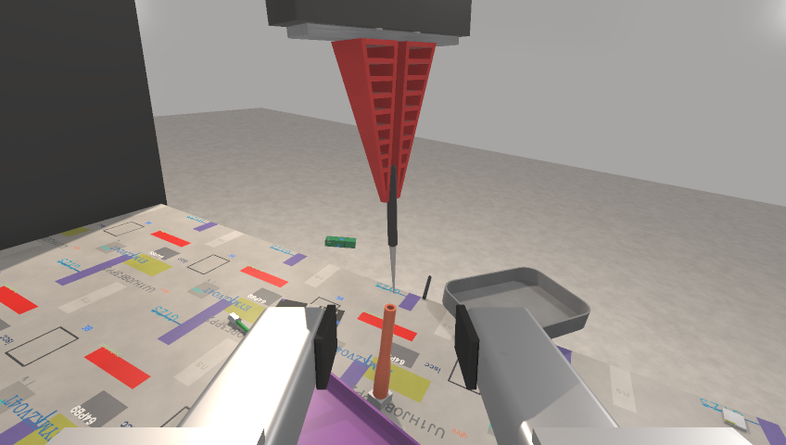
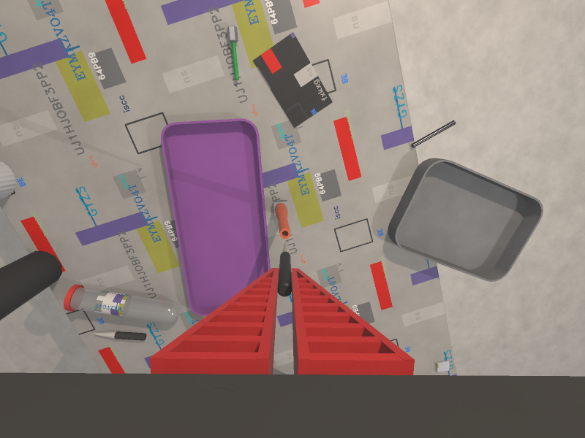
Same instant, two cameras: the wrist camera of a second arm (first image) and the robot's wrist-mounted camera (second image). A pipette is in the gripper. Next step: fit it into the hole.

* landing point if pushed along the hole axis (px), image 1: (391, 308)
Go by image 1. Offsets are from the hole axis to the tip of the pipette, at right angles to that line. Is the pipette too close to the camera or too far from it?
Too close
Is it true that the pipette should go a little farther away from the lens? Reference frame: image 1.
Yes
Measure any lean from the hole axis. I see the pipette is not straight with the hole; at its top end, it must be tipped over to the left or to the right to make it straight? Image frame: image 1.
It must be tipped to the right.
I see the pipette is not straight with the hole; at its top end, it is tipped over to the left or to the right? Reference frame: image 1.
It is tipped to the left.
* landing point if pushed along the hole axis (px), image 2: (284, 236)
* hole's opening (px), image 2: (285, 233)
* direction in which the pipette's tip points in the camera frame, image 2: [-0.02, -0.16, 0.99]
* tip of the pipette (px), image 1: (393, 292)
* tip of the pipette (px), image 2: (285, 242)
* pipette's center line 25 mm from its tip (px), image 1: (393, 266)
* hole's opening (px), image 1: (390, 307)
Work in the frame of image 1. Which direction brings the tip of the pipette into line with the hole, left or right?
left
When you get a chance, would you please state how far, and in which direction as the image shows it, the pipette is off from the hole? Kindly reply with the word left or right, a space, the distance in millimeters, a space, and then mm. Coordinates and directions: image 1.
right 1.3 mm
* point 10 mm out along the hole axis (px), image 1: (391, 297)
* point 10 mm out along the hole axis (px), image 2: (285, 237)
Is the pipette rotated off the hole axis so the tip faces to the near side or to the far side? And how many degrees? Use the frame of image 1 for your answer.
1° to the near side
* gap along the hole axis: 16.3 mm
